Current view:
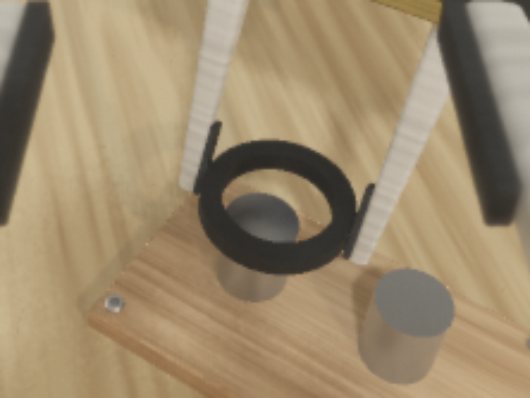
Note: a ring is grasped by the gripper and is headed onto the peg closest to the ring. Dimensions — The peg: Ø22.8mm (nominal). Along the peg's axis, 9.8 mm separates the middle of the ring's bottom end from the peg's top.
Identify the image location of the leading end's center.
[275, 211]

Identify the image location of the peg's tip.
[261, 221]

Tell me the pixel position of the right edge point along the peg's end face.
[299, 229]

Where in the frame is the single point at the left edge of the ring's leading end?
[199, 195]

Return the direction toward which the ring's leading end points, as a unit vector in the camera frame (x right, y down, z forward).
[-0.11, 0.76, 0.65]

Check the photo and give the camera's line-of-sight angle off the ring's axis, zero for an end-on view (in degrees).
41

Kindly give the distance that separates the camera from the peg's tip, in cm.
27.6 cm

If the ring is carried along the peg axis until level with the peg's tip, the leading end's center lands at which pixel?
[271, 233]

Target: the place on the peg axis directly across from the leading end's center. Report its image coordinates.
[265, 200]

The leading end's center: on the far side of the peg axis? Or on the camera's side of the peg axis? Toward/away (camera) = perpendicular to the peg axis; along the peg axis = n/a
Camera's side

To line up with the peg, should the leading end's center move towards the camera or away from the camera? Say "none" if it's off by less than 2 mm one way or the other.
Away

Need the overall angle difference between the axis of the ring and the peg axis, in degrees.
0
